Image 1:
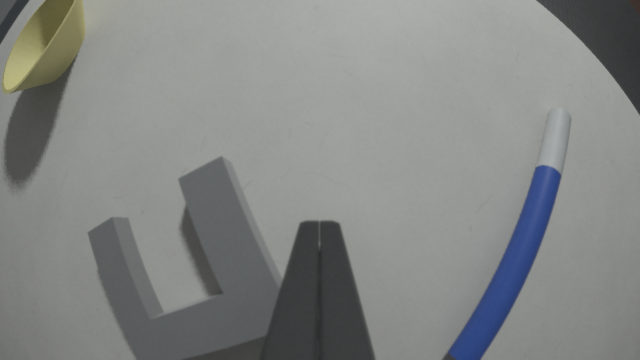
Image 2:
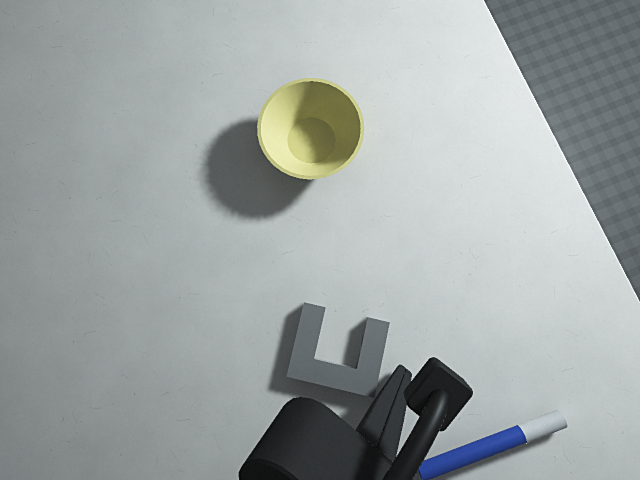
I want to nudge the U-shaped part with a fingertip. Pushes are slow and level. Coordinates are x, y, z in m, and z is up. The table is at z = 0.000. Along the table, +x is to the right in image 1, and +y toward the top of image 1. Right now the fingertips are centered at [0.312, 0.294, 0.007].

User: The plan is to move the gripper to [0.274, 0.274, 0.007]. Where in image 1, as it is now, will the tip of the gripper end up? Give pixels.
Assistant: [222, 270]

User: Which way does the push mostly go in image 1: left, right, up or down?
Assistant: left

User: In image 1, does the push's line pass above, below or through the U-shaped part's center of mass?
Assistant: Through it

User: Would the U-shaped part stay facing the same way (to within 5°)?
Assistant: Yes

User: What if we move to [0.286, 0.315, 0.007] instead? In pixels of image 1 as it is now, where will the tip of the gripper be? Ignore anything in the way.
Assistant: [254, 169]

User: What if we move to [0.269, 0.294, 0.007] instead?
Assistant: [211, 222]
